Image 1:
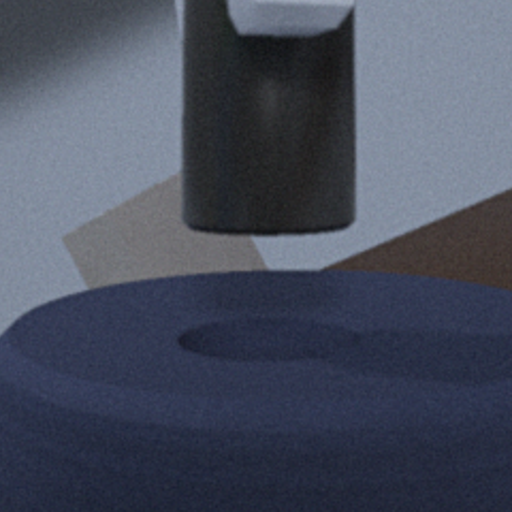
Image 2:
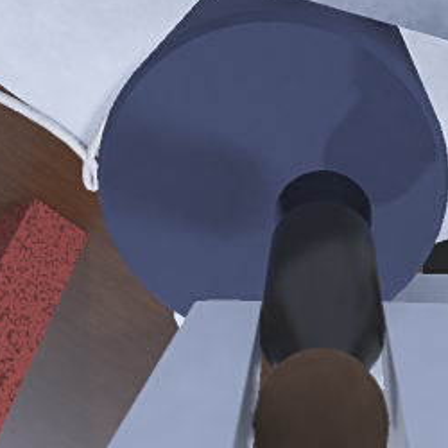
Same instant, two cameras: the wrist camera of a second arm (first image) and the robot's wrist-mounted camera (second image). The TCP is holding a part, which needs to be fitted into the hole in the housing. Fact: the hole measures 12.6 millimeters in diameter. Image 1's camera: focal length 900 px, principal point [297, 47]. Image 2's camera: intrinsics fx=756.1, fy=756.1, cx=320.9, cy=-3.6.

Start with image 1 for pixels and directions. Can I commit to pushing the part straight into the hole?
Yes. It's lined up and straight, so slide it straight in.
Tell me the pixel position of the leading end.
[268, 226]
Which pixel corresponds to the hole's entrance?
[268, 337]
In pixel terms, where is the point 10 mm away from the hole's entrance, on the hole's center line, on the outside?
[268, 191]
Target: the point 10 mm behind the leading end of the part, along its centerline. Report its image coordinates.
[269, 83]
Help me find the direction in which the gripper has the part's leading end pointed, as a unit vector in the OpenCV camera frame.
[0.00, 1.00, -0.08]
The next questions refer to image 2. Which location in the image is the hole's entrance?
[322, 216]
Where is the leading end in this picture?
[322, 247]
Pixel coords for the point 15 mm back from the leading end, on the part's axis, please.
[322, 324]
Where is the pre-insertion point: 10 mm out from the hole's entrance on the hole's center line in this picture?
[322, 257]
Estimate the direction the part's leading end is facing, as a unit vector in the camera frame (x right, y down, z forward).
[0.01, -0.18, 0.98]
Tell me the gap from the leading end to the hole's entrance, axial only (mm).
7.6 mm
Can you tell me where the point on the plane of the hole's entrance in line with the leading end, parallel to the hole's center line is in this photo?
[322, 216]
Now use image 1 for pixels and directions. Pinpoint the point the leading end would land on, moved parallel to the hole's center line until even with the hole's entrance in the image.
[268, 337]
